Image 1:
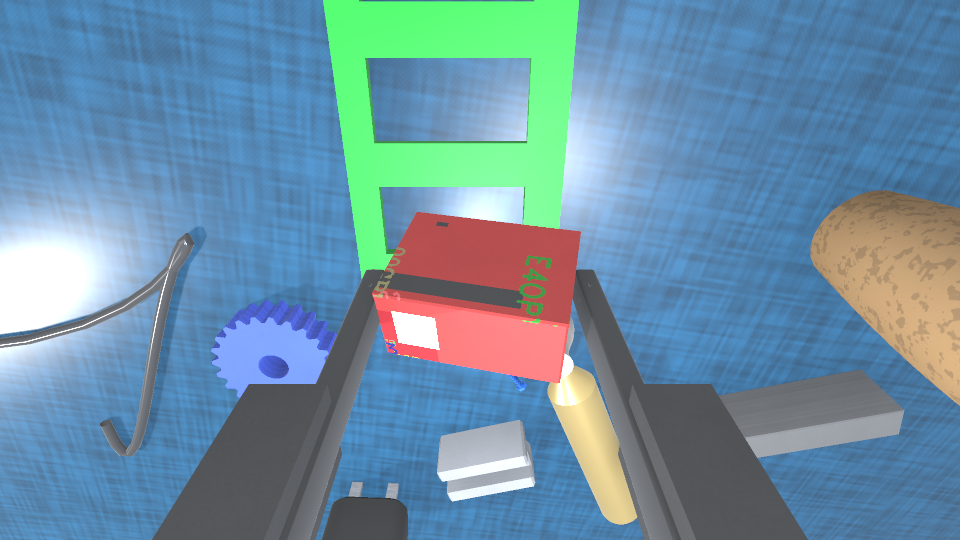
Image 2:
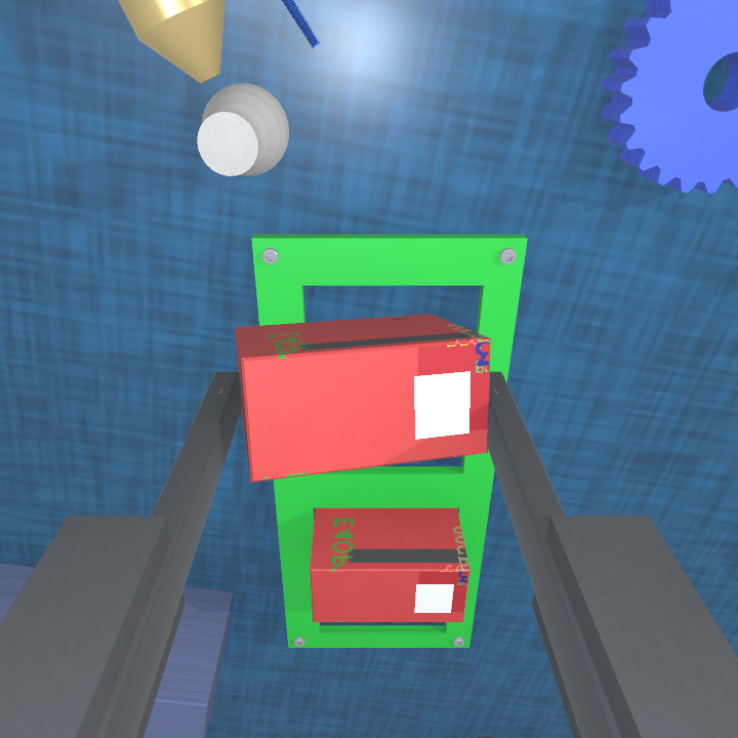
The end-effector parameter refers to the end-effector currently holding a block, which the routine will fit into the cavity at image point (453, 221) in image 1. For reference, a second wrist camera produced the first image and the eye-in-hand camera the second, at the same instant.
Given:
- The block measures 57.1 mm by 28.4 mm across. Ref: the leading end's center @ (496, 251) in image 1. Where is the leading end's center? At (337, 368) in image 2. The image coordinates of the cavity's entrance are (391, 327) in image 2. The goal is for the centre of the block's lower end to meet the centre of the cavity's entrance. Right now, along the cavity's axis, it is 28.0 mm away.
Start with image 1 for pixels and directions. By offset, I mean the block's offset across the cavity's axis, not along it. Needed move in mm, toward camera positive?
-1 mm

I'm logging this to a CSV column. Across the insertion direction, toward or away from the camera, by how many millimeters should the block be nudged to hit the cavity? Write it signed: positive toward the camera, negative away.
-1

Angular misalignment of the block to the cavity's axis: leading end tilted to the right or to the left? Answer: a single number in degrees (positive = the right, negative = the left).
13

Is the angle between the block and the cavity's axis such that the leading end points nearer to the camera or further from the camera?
Nearer
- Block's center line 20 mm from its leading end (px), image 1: (484, 290)
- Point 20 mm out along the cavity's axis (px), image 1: (450, 242)
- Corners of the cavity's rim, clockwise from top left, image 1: (378, 187), (525, 187), (522, 253), (386, 253)
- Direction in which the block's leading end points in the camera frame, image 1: [0.23, -0.67, 0.70]
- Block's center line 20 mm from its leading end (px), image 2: (352, 385)
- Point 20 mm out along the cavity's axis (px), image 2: (395, 355)
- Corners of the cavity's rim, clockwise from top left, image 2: (302, 285), (483, 285), (474, 366), (306, 366)
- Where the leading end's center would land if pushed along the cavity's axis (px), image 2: (340, 327)
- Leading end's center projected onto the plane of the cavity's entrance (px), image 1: (494, 221)

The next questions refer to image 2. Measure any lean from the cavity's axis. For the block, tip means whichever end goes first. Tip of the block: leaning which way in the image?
Left
